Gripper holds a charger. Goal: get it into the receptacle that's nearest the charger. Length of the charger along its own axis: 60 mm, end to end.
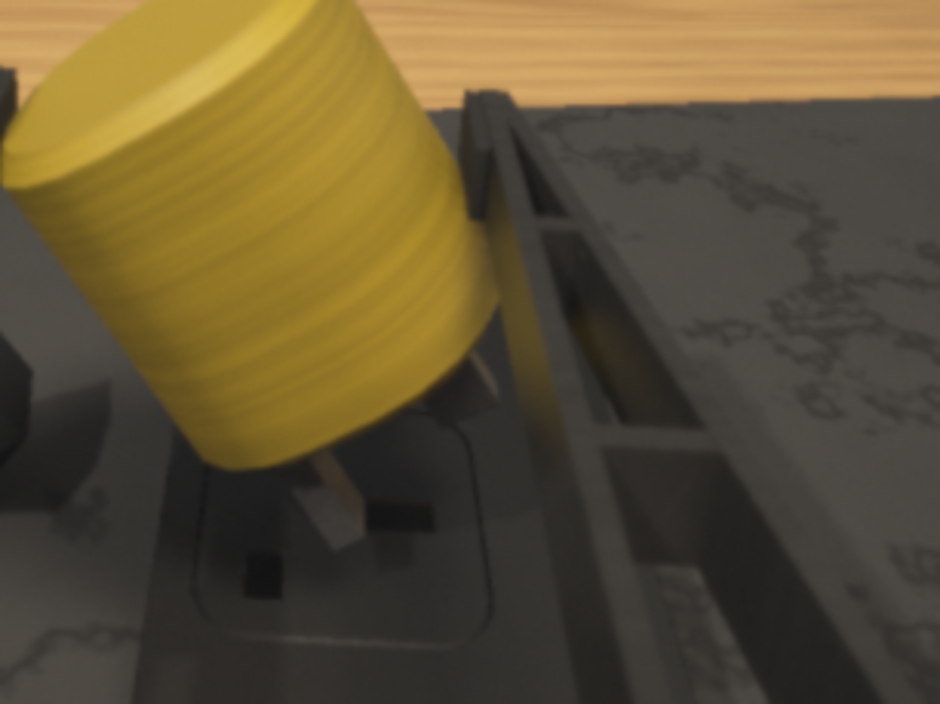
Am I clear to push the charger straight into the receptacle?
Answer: Not yet. Tilt the charger's upper end 33.8 deg right, pivoting on its tip. Move the charger 9 mm left and 1 mm away from the camera. Then guide it straight in.
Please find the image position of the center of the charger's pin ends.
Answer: [417, 434]
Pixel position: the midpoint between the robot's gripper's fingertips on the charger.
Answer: [238, 114]
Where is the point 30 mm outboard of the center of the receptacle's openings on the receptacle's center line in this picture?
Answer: [354, 316]
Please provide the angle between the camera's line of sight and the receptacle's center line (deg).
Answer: 47.5 deg
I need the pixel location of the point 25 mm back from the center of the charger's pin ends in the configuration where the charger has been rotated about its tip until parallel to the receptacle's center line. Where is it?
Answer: [433, 261]
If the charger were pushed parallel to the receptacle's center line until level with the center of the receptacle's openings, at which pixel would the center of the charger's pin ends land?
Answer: [408, 528]
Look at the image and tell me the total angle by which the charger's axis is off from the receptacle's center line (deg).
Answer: 33.8 deg
